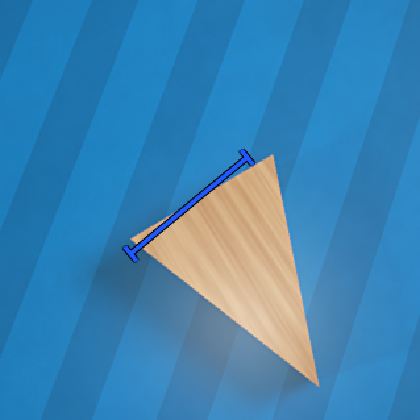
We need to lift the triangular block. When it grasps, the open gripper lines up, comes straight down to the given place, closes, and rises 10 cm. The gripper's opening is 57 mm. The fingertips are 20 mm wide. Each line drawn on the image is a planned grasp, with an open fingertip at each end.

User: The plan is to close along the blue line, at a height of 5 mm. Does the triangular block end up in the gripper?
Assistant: No
